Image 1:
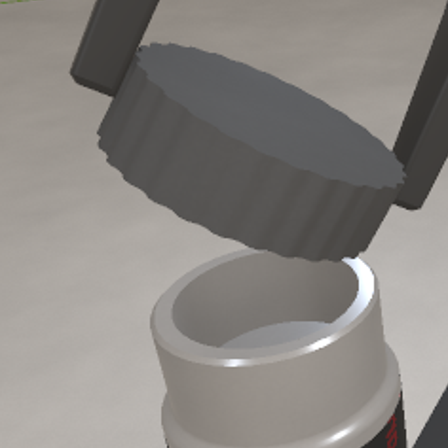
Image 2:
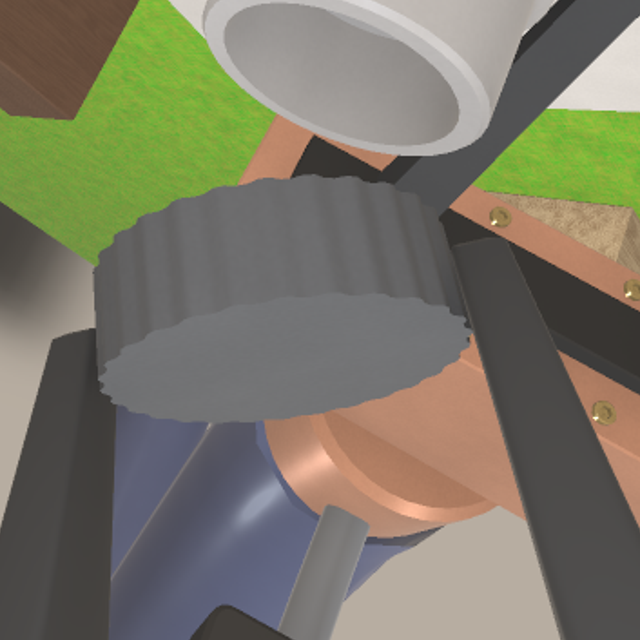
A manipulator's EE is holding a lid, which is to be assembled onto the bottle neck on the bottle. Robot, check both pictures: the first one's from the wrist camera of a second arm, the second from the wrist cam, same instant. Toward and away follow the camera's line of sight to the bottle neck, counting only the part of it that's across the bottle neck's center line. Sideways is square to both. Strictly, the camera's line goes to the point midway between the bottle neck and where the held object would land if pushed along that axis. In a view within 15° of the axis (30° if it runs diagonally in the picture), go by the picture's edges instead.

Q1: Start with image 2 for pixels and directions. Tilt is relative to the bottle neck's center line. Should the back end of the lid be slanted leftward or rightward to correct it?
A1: It should be slanted leftward.

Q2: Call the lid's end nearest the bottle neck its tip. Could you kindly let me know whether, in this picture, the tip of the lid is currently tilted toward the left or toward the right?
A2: The tip is tilted toward the left.

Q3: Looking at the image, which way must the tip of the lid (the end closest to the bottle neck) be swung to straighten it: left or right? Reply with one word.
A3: right

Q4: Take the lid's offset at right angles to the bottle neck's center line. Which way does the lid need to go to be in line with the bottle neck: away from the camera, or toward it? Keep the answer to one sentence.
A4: It needs to go toward the camera.

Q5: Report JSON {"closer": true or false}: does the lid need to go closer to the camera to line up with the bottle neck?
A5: {"closer": true}

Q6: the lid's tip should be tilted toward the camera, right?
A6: yes

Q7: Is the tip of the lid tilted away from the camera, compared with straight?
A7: Yes

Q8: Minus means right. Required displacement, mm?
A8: 1.6 mm
